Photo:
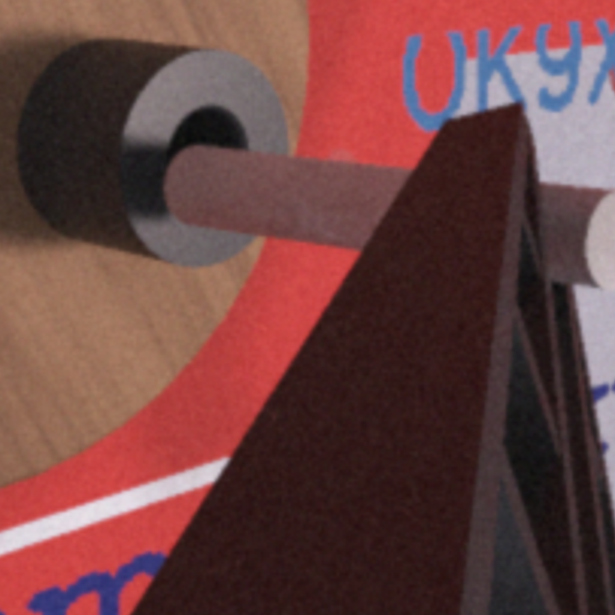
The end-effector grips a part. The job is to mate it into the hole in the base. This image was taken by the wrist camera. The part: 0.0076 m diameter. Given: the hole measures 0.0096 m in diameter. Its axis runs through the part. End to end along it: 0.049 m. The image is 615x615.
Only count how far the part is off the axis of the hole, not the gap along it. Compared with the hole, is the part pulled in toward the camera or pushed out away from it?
Pulled in
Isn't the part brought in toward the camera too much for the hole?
Yes
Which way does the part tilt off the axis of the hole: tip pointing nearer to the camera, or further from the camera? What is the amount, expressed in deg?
1° further
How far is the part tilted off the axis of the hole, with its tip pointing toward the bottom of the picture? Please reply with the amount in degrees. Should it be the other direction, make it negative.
2
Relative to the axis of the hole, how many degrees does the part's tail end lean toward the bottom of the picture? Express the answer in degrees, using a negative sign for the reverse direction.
-2
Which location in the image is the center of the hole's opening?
[208, 159]
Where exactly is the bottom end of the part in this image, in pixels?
[196, 185]
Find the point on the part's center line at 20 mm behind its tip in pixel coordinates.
[344, 205]
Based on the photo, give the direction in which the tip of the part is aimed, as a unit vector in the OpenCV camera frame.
[-0.76, -0.09, 0.64]
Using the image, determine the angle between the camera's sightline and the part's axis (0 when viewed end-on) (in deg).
40
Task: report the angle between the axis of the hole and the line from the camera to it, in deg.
41
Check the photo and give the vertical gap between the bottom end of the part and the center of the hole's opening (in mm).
3
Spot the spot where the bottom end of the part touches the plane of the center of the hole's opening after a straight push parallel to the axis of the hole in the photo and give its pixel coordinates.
[175, 181]
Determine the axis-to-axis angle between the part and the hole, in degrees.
3
